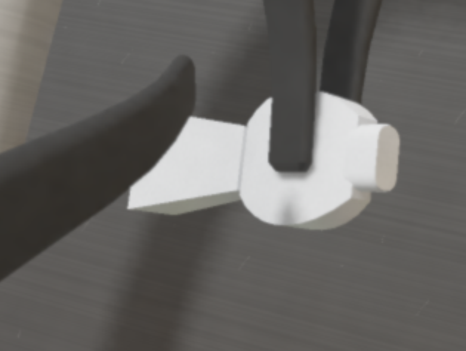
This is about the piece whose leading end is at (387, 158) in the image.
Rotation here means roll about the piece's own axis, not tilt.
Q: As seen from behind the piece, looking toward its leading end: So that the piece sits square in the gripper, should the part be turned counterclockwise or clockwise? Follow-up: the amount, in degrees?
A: Clockwise, 4 degrees
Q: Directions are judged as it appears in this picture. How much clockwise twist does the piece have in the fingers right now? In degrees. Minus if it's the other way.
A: 4
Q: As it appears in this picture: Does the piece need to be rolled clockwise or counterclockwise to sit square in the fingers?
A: Counterclockwise
